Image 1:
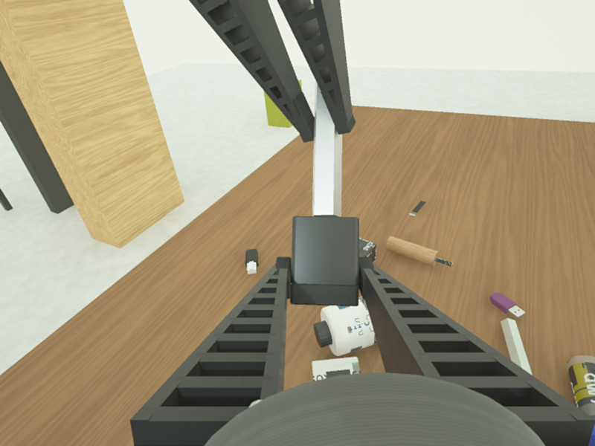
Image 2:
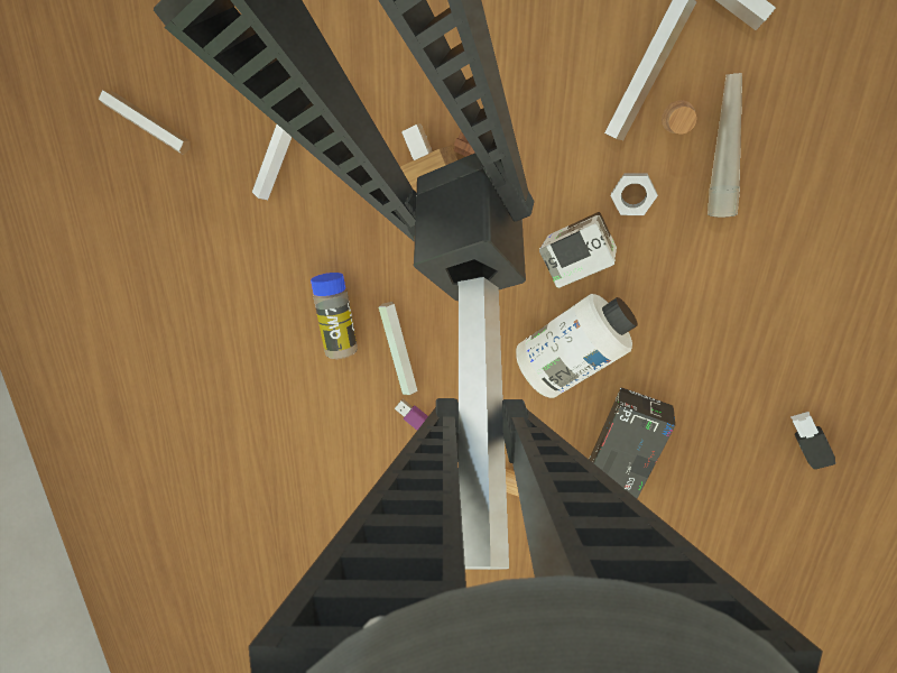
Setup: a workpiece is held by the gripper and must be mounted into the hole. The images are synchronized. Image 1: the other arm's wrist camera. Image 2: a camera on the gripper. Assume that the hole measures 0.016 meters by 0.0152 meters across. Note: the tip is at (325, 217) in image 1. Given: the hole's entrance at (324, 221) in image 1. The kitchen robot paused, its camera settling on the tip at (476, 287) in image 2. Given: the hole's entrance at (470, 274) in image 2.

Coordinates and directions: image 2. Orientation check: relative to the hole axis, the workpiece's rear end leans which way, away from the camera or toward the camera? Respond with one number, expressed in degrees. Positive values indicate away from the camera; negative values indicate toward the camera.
0
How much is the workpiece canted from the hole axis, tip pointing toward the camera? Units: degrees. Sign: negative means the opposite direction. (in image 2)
0
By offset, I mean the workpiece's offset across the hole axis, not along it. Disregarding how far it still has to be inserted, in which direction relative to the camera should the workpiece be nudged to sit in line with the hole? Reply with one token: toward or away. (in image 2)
toward
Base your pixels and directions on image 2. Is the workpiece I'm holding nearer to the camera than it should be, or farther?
It's farther than it should be.
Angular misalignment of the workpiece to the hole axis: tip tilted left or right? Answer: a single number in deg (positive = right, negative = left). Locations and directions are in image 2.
0
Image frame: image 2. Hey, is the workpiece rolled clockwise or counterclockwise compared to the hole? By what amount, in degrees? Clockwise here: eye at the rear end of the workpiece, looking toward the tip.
Clockwise, 11 degrees
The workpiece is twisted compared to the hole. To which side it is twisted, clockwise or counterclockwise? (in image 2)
Clockwise
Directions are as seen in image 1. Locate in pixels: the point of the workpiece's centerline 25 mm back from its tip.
(326, 164)
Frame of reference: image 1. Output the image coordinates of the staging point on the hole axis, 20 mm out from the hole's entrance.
(325, 177)
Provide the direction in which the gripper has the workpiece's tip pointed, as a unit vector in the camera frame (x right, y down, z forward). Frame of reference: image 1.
[-0.03, 0.99, -0.15]
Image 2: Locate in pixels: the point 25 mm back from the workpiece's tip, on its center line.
(477, 358)
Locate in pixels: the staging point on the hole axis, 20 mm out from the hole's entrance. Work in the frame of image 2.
(471, 330)
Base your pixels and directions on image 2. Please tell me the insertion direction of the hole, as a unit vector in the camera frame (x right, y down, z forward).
[0.01, -0.90, 0.43]
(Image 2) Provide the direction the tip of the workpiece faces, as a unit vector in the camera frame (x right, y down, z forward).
[0.01, -0.91, 0.42]
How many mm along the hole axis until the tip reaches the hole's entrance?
2.5 mm
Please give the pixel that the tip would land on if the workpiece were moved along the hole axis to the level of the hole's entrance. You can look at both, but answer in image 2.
(476, 280)
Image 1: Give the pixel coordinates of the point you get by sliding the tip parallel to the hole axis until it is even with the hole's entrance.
(325, 222)
